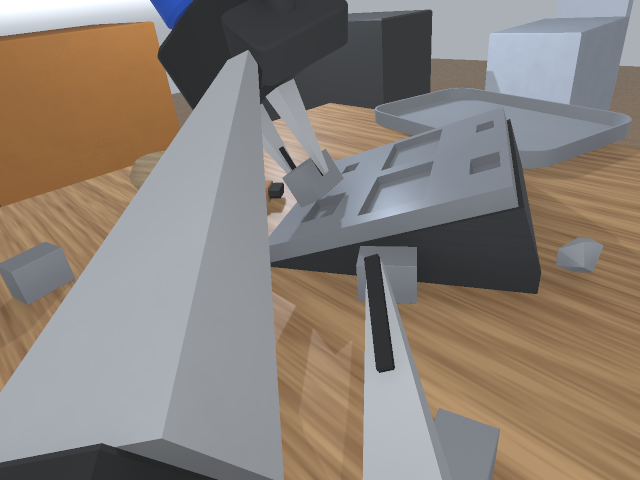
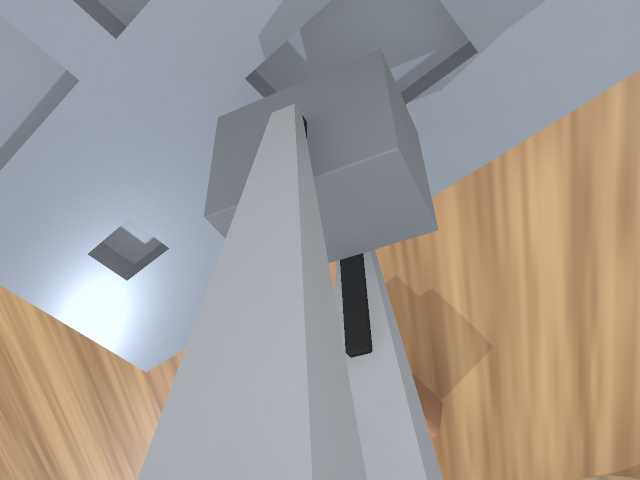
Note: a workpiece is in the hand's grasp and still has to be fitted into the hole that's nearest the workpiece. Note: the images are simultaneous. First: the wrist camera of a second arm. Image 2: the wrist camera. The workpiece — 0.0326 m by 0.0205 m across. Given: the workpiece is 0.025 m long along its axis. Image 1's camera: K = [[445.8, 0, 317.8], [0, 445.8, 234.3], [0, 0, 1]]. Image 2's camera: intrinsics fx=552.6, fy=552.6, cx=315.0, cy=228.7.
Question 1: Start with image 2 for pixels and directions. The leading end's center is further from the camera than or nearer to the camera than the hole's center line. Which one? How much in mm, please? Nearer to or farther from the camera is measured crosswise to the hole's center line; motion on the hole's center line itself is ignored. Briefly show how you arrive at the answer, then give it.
Image 2: leading end at (319, 124), hole at (357, 65)
Image 1: leading end at (322, 192), hole at (324, 207)
Let g be the gap along the axis, d the offset away from image 2's camera, and s the offset to the right in image 2
s ≈ -6.5 mm
In image 2 it looks 10.7 mm out along the axis: 0.4 g + 0.92 d + 0.07 s = 10.7
In image 1 it looks 9.8 mm out along the axis: 0.95 g + 0.29 d - 0.1 s = 9.8
Solving: g = 6.8 mm, d = 9.2 mm
Answer: 9.2 mm further
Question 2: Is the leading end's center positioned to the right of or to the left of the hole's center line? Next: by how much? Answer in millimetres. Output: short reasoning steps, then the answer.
Leading end at (319, 124), hole at (357, 65)
Gap along the axis ≈ 6.8 mm
Pushed straight in, it lands at (321, 107)
Its miss has a component of 33.4 px to the left
Scale that way ≈ 5.12 px/mm
Offset = 33.4 / 5.12 = 6.5 mm
Answer: 6.5 mm left
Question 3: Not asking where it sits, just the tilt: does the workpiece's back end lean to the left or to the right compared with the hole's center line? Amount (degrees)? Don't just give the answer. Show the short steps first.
Leading end at (319, 124)
20 mm back along its center line: (322, 201)
If it were straight, that would be at (312, 184)
The difference has a component of 11.0 px to the right
At about 6.01 px/mm, that's 11.0 / 6.01 = 1.8 mm
Its back end leans asin(1.8 / 20) = 5° that way, so its leading end points to the left
Answer: 5° right
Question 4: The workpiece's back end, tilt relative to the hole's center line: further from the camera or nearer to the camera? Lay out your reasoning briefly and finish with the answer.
If it were straight, the workpiece would be seen about 29° from end-on
It's seen about 40° from end-on
Its back end leans 40 - 29 = 11° further from the camera, so its leading end points nearer to the camera
Answer: Further
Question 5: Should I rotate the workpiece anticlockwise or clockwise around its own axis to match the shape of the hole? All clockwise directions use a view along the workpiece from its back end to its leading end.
Anticlockwise
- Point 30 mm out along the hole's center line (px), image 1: (307, 168)
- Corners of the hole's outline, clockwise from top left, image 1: (317, 200), (346, 191), (332, 214), (300, 223)
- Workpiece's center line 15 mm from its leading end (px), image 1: (311, 175)
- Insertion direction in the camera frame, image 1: [0.39, 0.85, 0.36]
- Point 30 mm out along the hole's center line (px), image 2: (356, 149)
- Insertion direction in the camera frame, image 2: [0.06, -0.64, 0.77]
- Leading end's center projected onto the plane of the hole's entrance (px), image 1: (326, 201)
